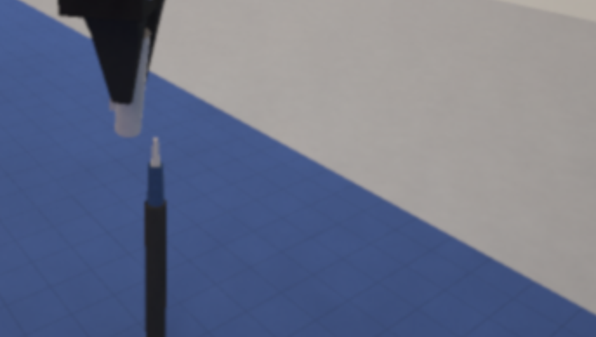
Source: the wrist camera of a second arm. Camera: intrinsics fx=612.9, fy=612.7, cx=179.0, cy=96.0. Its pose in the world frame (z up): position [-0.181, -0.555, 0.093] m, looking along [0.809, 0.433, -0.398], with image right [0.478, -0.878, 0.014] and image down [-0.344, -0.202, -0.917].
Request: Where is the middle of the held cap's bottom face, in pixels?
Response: (127, 129)
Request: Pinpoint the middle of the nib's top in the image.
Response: (155, 139)
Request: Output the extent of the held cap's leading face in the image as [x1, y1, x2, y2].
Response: [114, 121, 140, 138]
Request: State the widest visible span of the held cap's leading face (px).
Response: 26 px
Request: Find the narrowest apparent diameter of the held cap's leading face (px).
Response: 17 px
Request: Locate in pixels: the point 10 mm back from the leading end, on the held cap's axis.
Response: (129, 108)
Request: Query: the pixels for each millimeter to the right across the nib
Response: 2.7
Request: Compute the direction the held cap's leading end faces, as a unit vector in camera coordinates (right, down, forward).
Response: [-0.11, 0.79, 0.60]
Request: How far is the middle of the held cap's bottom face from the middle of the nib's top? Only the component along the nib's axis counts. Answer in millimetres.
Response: 1.3 mm
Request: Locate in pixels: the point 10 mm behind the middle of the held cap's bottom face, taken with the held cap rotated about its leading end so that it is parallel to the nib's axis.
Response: (127, 105)
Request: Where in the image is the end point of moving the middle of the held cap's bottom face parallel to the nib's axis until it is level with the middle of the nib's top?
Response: (127, 132)
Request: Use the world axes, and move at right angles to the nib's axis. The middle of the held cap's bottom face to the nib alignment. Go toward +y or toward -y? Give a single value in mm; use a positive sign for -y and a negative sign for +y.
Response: 11.7
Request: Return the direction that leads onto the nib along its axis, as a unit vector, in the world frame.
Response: [0.00, 0.00, -1.00]
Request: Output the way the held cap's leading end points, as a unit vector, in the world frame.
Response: [0.16, 0.20, -0.97]
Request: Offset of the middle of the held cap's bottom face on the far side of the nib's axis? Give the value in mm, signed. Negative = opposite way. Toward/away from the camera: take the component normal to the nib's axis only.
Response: 5.6
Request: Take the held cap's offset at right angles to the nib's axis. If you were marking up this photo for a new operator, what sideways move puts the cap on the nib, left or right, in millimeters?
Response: Right, 10.3 mm
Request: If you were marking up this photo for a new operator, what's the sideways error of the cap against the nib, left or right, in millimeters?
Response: Left, 10.3 mm
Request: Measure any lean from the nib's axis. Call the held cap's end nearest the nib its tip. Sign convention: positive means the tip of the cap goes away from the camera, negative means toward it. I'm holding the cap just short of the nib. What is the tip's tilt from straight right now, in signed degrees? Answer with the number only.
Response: 14
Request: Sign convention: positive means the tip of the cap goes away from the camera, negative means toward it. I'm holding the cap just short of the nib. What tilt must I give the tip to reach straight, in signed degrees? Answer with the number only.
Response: -14
